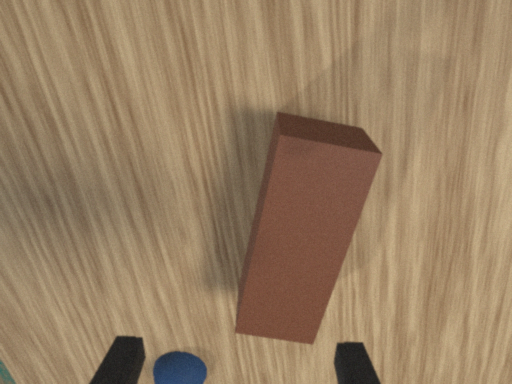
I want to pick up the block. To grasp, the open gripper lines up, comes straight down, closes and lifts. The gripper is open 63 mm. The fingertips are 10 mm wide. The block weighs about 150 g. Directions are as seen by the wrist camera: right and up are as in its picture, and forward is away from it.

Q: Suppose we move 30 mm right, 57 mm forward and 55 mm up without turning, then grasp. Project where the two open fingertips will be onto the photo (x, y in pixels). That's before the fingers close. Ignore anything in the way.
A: (242, 183) and (373, 187)

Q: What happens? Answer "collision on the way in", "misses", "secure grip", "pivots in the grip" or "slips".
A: secure grip
